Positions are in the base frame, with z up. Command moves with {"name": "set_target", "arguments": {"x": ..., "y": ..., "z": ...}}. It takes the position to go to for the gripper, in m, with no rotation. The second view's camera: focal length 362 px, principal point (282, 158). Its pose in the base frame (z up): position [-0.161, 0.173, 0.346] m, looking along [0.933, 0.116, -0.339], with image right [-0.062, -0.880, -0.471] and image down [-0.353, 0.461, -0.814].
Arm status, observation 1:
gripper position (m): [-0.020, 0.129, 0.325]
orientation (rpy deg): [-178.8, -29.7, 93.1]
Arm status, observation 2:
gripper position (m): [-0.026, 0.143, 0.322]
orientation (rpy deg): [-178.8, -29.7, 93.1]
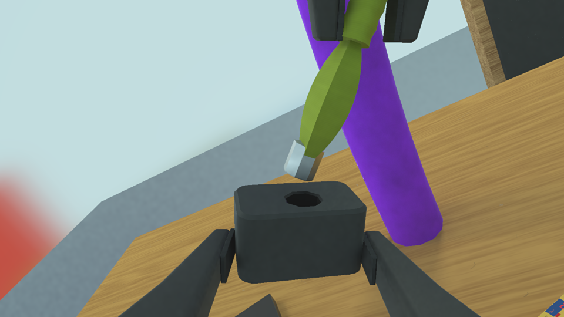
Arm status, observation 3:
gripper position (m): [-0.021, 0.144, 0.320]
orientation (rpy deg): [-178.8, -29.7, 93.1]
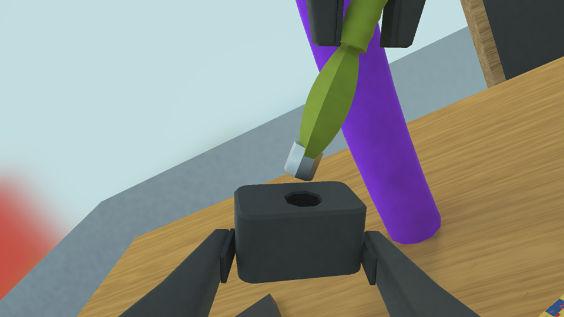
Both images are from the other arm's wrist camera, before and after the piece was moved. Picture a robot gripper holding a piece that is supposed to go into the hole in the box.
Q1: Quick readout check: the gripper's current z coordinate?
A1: 0.320
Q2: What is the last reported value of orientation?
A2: [-178.8, -29.7, 93.1]
